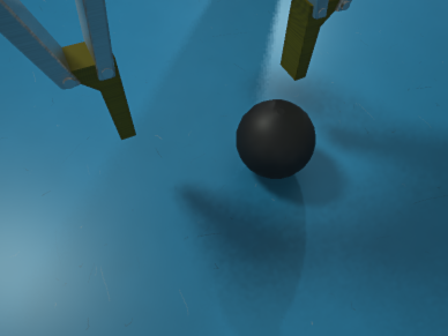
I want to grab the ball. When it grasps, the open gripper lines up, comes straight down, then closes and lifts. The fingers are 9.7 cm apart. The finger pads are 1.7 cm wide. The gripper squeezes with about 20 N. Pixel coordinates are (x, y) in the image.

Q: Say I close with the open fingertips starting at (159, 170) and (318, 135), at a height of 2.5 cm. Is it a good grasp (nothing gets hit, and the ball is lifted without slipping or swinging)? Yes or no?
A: Yes
